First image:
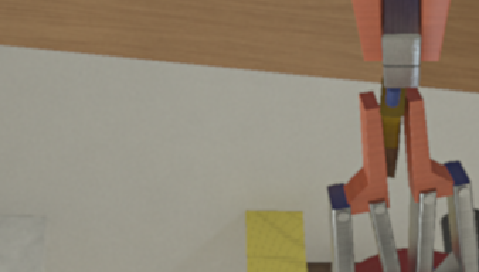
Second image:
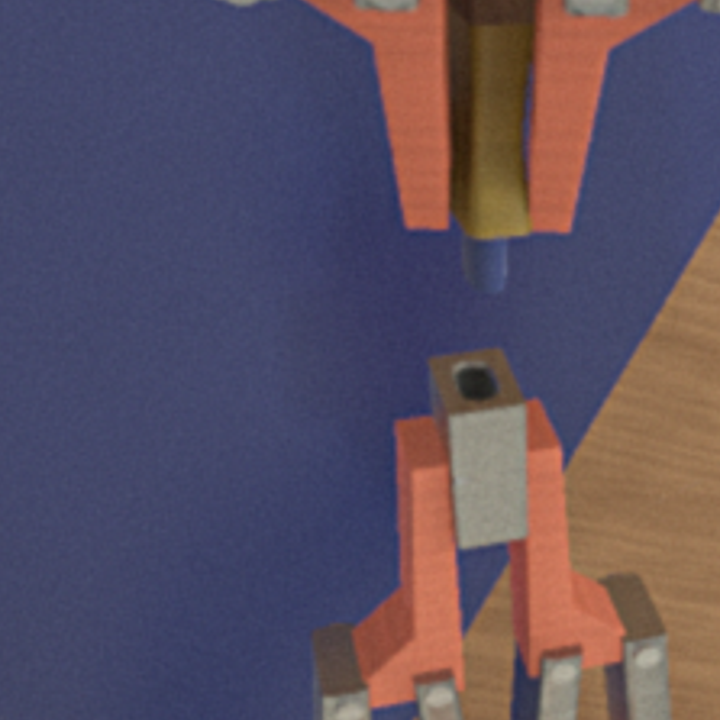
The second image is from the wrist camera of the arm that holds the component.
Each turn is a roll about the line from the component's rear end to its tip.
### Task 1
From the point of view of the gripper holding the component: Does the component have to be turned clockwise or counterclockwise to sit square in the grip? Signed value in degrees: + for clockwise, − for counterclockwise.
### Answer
17
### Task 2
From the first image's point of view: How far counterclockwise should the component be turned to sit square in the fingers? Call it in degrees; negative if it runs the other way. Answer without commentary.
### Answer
17
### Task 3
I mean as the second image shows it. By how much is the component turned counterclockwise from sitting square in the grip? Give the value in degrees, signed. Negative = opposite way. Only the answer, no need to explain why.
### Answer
17
